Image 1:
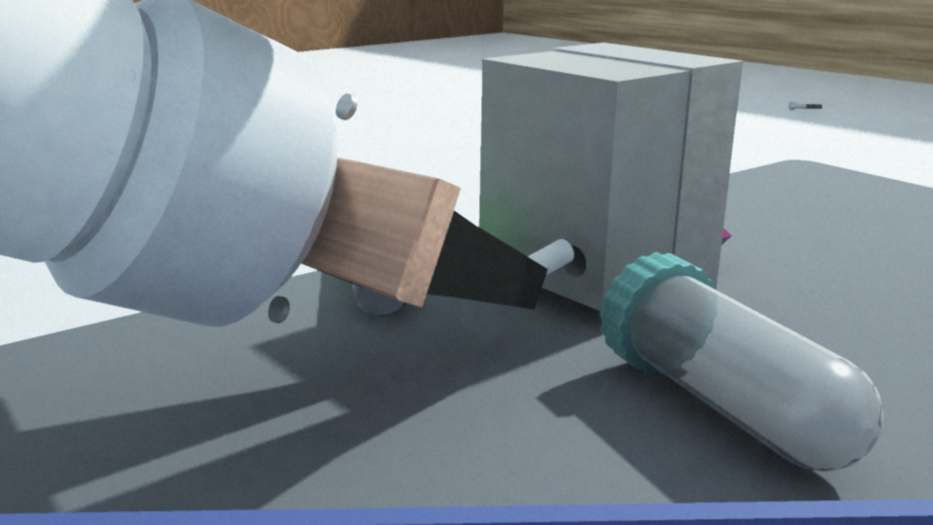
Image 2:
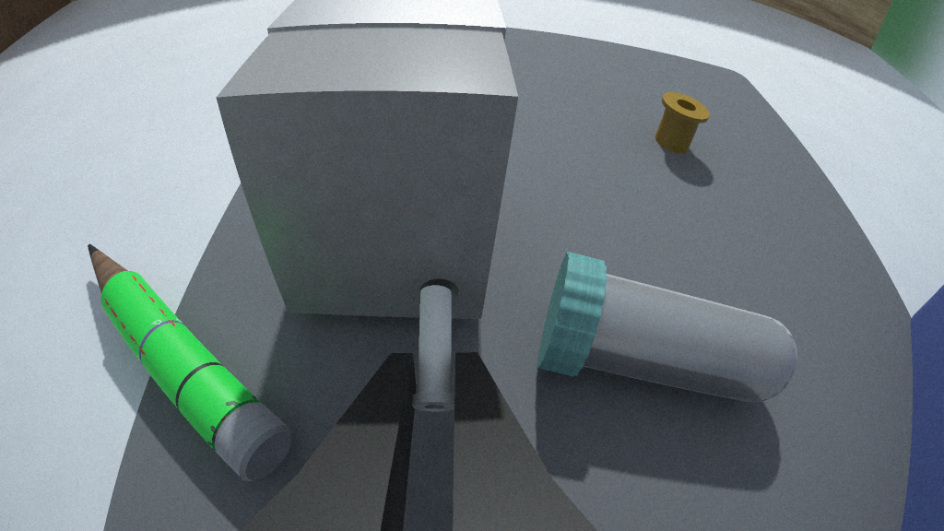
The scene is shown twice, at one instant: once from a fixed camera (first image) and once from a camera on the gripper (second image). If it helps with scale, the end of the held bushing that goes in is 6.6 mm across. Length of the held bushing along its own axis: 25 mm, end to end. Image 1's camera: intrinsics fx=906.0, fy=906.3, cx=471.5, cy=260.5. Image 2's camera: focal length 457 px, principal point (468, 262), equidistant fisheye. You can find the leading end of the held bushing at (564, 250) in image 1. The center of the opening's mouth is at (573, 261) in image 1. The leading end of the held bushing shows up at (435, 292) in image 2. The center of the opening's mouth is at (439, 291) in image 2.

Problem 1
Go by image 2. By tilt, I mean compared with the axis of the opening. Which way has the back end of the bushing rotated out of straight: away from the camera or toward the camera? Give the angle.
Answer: Away from the camera, 10°
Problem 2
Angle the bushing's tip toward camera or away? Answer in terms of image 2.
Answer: away
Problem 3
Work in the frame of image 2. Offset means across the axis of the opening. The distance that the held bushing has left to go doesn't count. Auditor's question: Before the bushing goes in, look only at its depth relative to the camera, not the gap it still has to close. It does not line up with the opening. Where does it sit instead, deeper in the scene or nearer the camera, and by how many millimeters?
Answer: Nearer the camera, 3.5 mm
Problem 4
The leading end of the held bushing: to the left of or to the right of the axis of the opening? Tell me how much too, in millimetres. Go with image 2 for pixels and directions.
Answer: Left, 0.8 mm
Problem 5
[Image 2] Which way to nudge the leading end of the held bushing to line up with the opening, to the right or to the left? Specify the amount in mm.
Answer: Right, 0.8 mm
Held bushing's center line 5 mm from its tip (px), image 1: (551, 257)
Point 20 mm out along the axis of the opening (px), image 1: (520, 278)
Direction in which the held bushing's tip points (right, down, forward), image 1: [0.73, -0.38, 0.56]
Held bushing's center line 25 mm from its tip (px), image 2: (434, 406)
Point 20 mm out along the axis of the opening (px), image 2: (438, 370)
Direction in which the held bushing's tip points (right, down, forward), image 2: [-0.02, -0.86, 0.51]
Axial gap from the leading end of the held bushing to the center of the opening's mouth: 3.1 mm
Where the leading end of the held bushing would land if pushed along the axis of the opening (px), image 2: (436, 281)
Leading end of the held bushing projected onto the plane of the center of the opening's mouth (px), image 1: (572, 248)
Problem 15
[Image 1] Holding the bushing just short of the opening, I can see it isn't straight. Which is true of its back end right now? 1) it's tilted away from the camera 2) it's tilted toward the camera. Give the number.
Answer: 1
